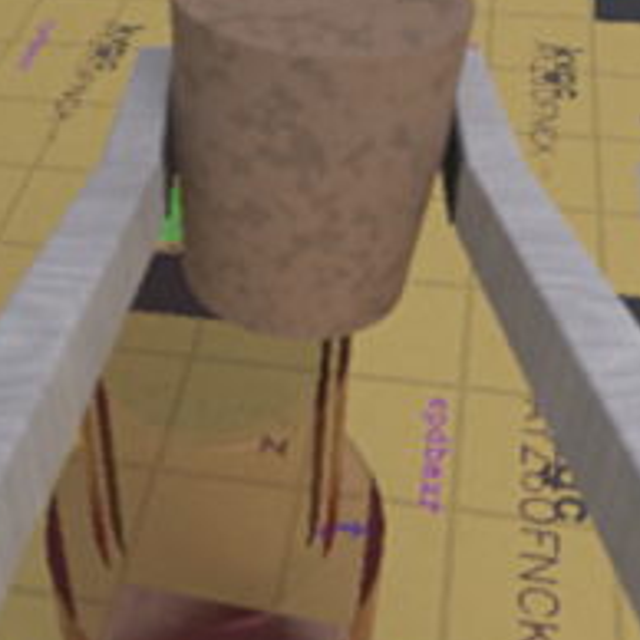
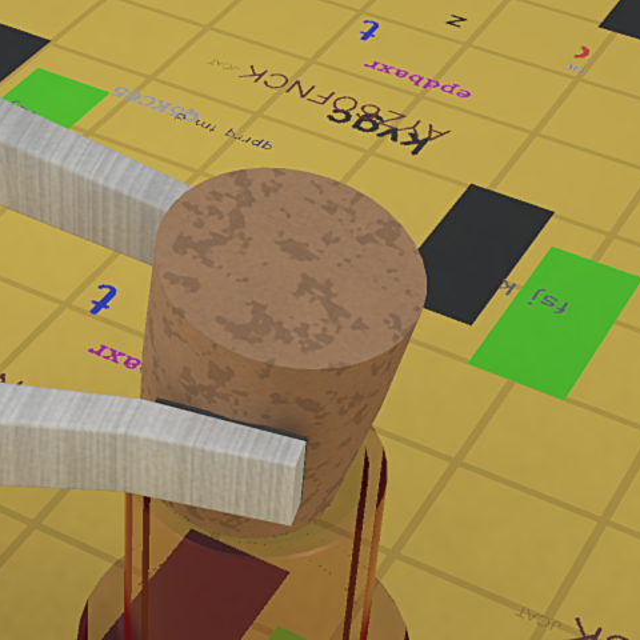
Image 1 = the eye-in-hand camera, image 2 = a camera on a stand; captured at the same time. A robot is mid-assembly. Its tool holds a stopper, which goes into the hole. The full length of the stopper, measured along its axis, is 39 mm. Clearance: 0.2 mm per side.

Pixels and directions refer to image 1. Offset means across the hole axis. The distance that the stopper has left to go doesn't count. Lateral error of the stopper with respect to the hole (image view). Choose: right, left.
Right
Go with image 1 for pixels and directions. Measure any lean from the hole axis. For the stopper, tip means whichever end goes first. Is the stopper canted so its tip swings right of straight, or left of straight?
Left
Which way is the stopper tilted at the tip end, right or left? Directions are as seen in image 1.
Left
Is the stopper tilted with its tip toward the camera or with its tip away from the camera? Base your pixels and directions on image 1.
It's tilted 8° with its tip toward the camera.
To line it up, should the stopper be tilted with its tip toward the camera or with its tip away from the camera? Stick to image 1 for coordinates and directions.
Tilt it 8° with its tip away from the camera.
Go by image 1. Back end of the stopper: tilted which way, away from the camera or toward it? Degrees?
Away from the camera, 8°
